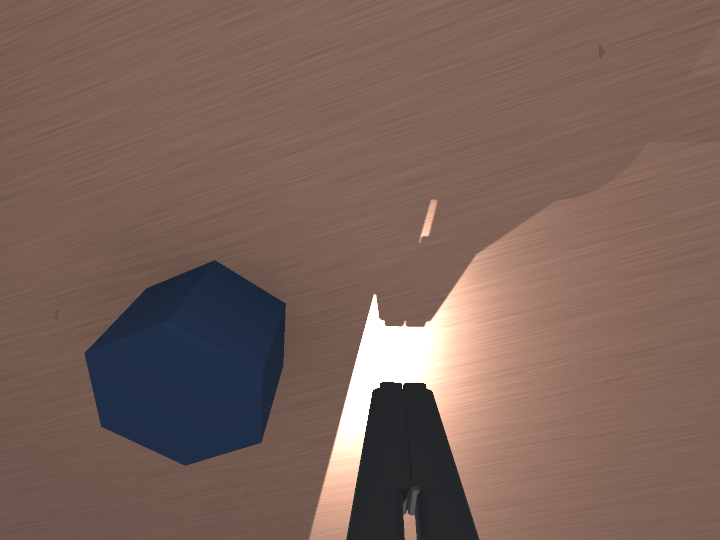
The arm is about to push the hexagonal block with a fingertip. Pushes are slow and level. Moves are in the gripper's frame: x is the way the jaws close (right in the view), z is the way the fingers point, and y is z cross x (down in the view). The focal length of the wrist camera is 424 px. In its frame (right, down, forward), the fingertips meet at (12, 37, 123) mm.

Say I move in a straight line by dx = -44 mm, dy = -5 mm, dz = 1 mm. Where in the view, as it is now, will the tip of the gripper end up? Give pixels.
(248, 380)

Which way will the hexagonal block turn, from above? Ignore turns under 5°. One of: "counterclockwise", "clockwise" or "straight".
straight

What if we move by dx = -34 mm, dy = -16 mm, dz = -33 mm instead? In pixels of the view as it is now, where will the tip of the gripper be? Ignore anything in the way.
(248, 475)

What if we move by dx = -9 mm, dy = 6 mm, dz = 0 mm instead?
(371, 407)

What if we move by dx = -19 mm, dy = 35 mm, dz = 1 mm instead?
(340, 456)

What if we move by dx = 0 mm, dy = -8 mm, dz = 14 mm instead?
(400, 343)
